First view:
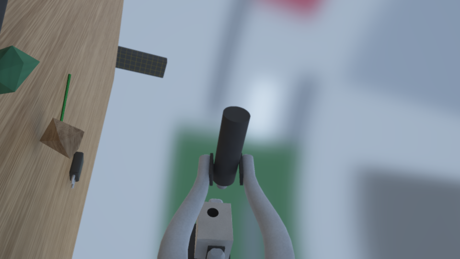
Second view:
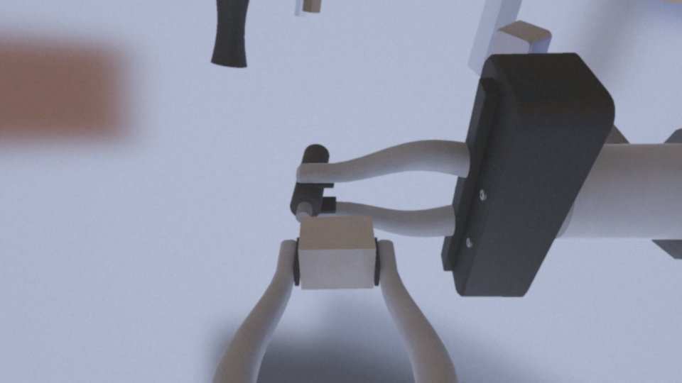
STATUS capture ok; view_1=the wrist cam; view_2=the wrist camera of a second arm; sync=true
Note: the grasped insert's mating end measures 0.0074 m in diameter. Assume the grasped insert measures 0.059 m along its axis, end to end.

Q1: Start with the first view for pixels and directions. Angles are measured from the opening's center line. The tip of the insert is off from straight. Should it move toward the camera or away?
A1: toward

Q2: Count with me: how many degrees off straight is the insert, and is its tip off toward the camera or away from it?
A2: 5 degrees, away from the camera.

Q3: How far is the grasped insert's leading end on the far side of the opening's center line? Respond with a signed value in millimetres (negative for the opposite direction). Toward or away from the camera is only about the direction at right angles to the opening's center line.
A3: 10.4

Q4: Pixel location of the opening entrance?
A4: [212, 212]

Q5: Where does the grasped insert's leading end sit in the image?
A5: [221, 185]

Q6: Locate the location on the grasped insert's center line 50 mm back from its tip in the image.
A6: [233, 127]

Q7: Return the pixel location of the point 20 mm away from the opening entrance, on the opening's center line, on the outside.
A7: [216, 191]

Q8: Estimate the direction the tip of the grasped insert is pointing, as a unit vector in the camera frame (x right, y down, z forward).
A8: [-0.16, 0.78, 0.61]

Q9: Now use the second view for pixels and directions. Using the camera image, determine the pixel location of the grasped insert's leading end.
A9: [303, 217]

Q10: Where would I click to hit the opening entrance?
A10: [323, 233]

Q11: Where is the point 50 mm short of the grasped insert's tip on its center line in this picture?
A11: [314, 163]

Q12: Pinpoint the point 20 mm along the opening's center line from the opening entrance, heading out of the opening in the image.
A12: [323, 206]

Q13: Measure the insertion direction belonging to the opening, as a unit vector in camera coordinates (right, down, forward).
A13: [0.02, 0.57, -0.82]

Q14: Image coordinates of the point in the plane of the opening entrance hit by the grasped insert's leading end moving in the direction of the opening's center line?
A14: [301, 240]

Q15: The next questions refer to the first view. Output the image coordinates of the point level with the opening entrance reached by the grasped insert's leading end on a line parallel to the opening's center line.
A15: [218, 201]
